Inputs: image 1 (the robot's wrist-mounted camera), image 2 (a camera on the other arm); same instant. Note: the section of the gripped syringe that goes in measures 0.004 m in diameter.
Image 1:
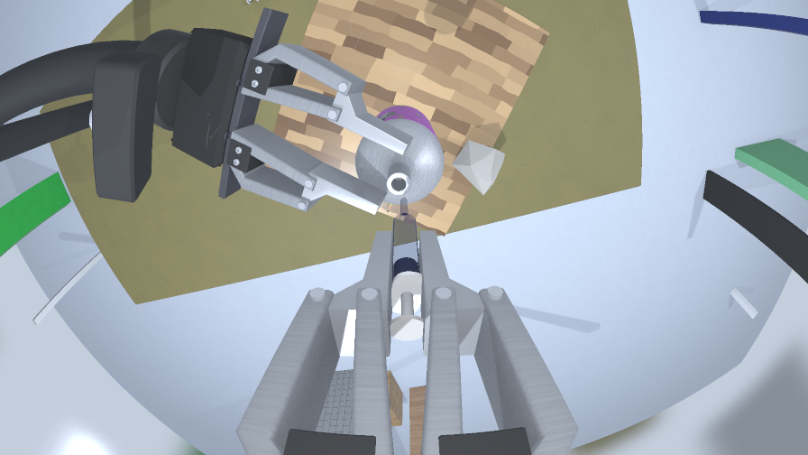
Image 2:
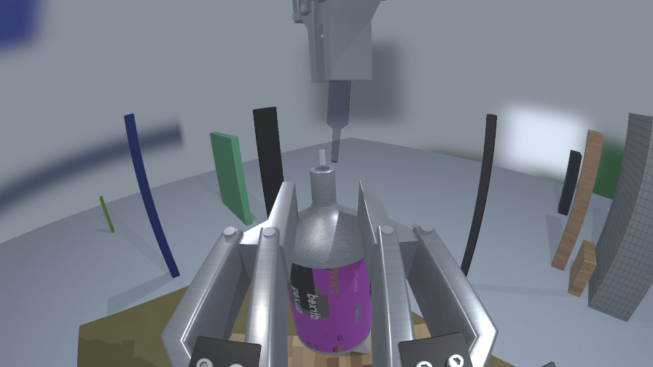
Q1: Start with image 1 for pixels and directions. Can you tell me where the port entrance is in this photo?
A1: (398, 184)
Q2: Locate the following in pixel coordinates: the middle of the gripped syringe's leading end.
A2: (403, 200)
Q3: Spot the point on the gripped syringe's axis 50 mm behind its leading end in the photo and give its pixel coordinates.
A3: (406, 268)
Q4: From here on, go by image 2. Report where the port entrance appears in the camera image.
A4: (322, 168)
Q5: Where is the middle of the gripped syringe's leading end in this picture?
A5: (334, 161)
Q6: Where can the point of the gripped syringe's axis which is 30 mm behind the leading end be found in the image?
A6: (338, 102)
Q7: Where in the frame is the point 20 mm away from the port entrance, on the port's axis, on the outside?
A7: (319, 128)
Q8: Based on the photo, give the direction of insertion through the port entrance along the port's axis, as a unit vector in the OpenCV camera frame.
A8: [0.06, 0.93, 0.37]
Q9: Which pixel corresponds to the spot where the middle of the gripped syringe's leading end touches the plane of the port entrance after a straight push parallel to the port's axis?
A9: (334, 164)
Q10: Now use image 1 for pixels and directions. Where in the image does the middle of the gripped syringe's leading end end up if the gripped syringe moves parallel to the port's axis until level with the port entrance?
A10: (403, 199)
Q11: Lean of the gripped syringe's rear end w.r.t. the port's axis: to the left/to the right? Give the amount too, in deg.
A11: right, 1°
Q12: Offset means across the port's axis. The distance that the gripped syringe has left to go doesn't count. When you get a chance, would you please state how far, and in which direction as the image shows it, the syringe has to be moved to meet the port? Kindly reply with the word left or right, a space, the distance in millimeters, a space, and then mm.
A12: left 2.7 mm
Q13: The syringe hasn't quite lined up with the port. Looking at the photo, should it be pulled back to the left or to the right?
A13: It should be pulled back to the left.
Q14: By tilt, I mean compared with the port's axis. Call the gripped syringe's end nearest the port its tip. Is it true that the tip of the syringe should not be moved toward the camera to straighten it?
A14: Yes
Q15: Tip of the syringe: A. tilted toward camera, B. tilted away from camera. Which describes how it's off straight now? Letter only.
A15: A
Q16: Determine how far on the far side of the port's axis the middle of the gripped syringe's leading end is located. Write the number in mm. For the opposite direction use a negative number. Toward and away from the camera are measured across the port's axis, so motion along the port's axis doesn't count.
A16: 8.0
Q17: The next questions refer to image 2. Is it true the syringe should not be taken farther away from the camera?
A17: Yes
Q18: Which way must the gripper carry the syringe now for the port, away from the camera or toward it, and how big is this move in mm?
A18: Toward the camera, 5.6 mm.
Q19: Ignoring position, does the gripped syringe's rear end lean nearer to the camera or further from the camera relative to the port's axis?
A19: further
